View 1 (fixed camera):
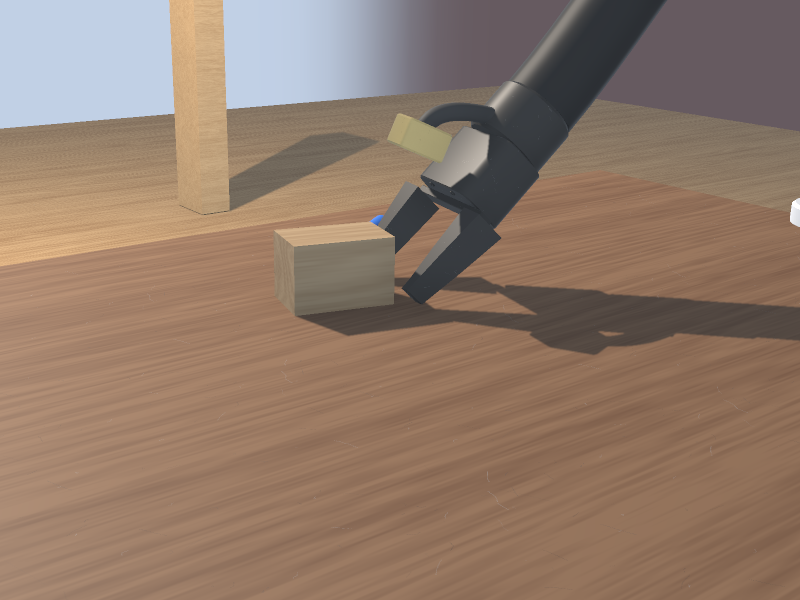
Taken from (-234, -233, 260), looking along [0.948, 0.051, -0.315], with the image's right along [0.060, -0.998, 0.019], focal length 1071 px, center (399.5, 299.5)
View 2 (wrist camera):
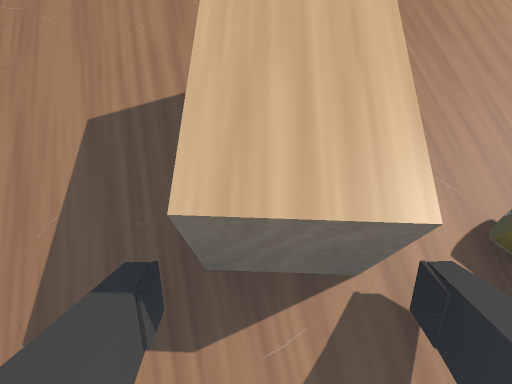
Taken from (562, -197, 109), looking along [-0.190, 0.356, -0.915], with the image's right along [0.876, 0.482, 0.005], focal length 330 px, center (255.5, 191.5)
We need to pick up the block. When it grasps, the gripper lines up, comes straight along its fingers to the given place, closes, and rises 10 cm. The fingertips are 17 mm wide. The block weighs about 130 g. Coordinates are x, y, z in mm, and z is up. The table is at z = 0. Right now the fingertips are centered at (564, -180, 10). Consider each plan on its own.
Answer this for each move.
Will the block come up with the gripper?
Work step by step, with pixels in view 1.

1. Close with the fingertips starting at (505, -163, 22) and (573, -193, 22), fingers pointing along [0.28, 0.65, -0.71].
Open fingertips: (359, 288) and (404, 263)
Their height above the table: 22 mm
Way in: clear.
The fingers overlap it by 20 mm from their tips.
They meet a corner or a slope.
That's too steep for friction to hold.
Answer: No

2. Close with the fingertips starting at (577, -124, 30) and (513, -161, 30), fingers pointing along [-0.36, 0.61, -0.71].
Open fingertips: (318, 249) and (357, 274)
Their height above the table: 30 mm
Way in: clear.
The fingers overlap it by 41 mm from their tips.
Width at the pads: 50 mm
Once gripped, the pads press on it head-on.
Weight: about 130 g
Center of mass: (333, 267)
The pads can hold that.
Answer: Yes

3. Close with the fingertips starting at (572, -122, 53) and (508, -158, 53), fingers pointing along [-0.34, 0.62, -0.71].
Open fingertips: (315, 222) and (352, 246)
Their height above the table: 53 mm
Way in: clear.
The fingers overlap it by 8 mm from their tips.
Width at the pads: 50 mm
Once gripped, the pads press on it head-on.
Weight: about 130 g
Center of mass: (333, 267)
The pads can hold that.
Answer: Yes

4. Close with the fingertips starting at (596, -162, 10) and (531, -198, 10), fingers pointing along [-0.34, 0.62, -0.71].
Open fingertips: (368, 268) and (408, 295)
Their height above the table: 10 mm
Way in: clear.
The fingers overlap it by 2 mm from their tips.
They meet a corner or a slope.
That's too steep for friction to hold.
Answer: No

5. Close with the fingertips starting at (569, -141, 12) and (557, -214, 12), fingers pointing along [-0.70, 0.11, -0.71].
Open fingertips: (338, 275) and (430, 283)
Their height above the table: 12 mm
Way in: a finger hits the block at (338, 258).
Answer: No
